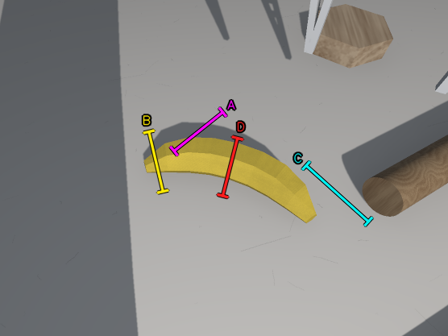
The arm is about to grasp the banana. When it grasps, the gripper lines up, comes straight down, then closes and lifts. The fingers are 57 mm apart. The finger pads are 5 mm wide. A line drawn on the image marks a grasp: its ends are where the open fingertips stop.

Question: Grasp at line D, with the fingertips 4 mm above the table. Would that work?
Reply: Yes
